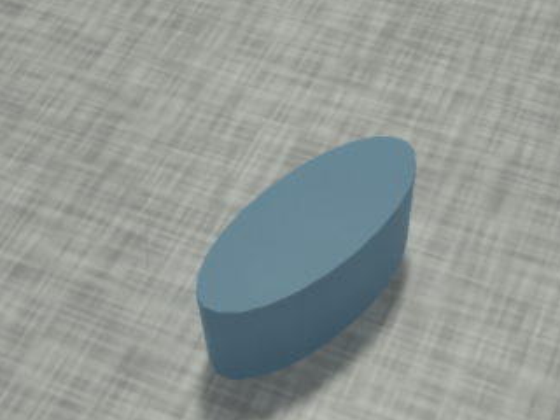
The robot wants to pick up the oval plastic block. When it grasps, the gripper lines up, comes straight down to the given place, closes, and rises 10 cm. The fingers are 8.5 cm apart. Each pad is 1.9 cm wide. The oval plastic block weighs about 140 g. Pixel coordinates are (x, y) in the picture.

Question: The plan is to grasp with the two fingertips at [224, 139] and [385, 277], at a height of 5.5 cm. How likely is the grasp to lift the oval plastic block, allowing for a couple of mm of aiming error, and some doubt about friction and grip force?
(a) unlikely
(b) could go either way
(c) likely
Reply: a
